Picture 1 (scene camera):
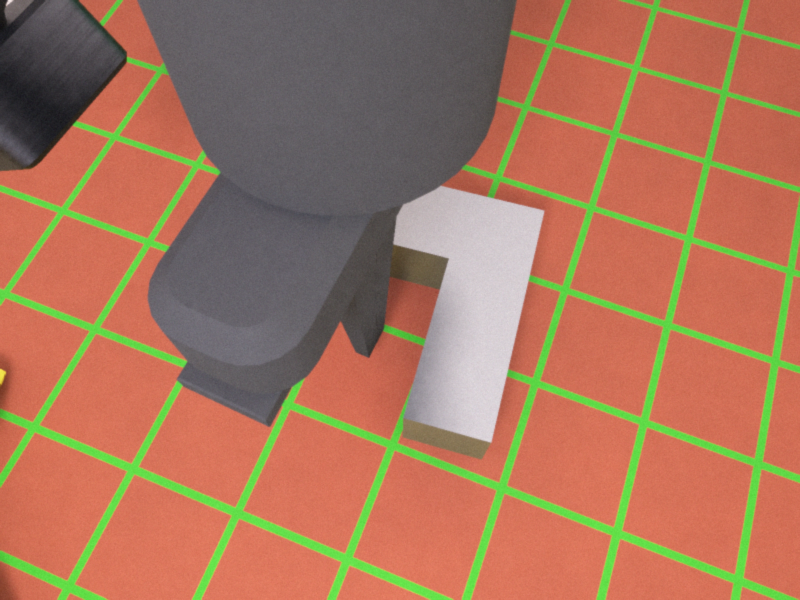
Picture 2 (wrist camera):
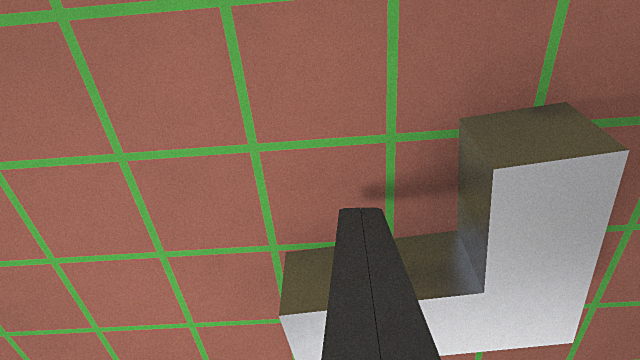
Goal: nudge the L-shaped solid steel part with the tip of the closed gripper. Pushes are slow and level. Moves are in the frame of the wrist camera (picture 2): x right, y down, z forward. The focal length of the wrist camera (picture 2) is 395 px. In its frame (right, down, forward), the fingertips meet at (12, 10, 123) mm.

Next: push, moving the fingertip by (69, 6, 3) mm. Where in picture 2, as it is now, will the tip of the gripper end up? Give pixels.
(575, 230)

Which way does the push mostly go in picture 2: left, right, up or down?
right

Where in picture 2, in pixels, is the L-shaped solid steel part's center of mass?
(450, 267)

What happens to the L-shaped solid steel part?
It slides, and turns clockwise by about 35° (seen from above).
